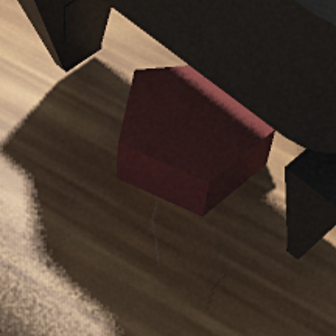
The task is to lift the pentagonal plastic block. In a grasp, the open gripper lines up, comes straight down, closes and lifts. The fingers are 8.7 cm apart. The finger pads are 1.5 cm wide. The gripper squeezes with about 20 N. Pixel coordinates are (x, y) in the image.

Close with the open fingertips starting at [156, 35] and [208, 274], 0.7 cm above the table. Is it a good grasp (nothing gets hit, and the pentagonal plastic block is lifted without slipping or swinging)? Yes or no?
Yes
